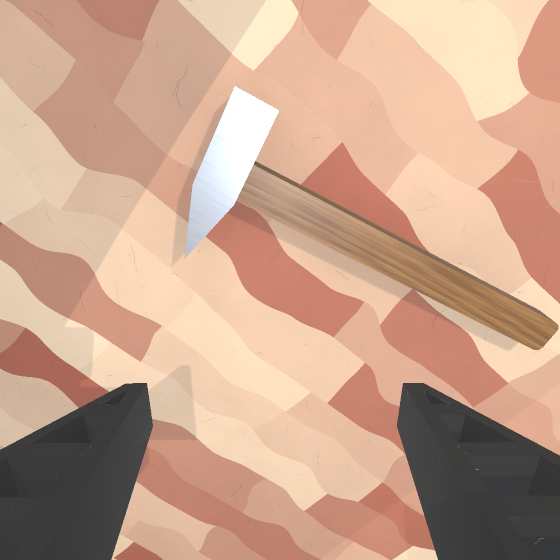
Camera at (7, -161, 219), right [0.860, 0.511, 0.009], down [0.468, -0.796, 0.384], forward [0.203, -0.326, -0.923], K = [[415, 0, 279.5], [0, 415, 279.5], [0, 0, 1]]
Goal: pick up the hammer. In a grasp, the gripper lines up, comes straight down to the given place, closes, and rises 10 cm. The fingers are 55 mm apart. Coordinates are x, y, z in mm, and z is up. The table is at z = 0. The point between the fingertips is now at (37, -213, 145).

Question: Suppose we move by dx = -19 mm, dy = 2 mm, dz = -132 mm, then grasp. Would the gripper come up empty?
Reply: Yes.

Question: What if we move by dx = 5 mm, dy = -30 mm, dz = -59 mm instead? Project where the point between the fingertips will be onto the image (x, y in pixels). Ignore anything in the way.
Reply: (246, 363)

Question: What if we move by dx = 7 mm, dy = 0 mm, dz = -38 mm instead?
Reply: (294, 332)
